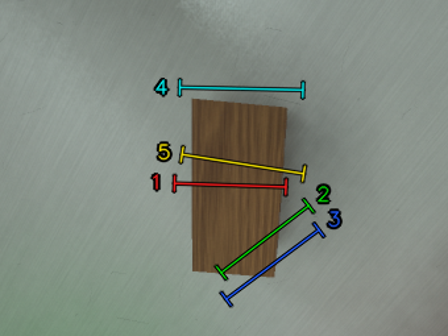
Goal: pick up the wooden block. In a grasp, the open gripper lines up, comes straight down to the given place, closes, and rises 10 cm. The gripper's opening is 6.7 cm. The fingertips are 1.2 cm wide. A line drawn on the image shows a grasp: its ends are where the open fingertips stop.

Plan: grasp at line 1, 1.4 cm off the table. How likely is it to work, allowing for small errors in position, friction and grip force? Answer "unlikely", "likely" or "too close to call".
likely
